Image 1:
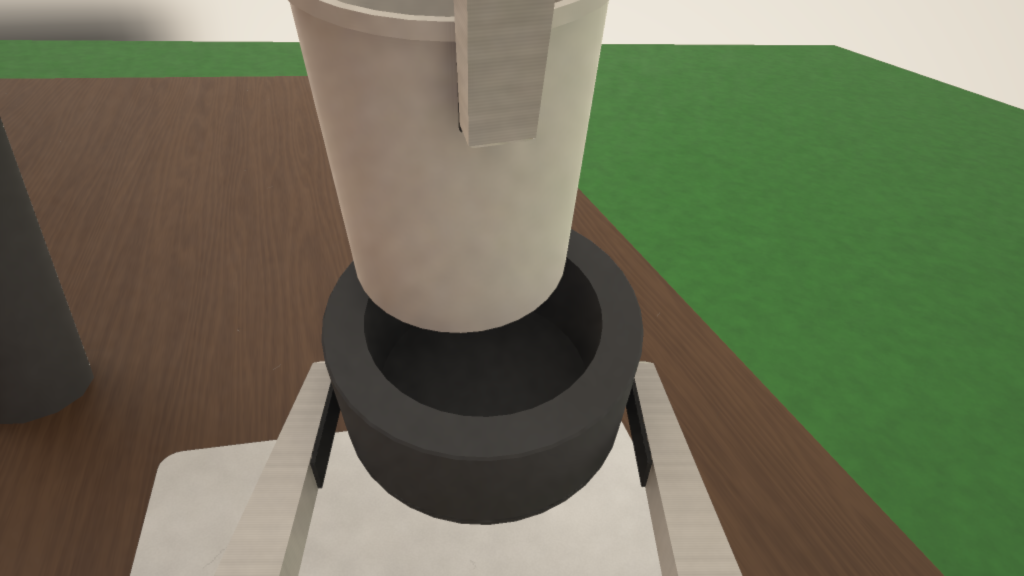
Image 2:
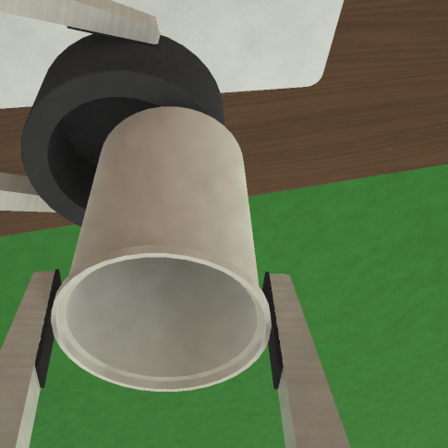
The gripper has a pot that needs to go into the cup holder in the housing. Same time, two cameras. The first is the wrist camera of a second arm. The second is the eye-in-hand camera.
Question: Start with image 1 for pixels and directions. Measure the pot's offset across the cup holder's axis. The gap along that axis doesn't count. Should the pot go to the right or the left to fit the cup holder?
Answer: It should go to the right.

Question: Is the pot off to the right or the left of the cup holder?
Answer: It's off to the left.

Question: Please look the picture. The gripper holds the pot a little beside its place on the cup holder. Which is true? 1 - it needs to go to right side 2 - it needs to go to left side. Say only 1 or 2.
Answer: 1

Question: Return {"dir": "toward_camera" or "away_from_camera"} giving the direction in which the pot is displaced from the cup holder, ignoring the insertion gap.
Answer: {"dir": "away_from_camera"}

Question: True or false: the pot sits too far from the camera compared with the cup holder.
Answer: True
